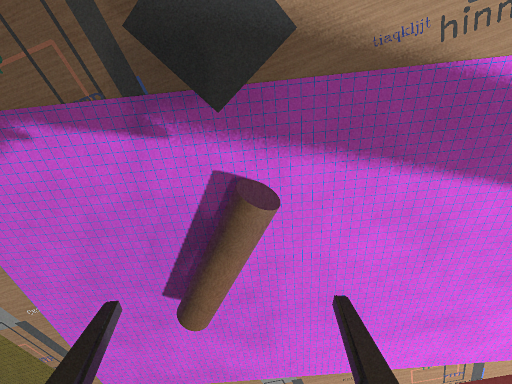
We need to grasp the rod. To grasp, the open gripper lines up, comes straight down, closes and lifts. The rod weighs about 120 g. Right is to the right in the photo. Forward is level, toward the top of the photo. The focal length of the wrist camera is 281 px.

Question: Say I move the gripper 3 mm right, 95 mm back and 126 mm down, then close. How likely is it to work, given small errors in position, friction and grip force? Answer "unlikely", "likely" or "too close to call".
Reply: likely

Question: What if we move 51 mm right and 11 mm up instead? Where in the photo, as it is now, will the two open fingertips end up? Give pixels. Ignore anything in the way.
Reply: (241, 325) and (464, 319)

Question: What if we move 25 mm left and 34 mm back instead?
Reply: (88, 348) and (273, 342)
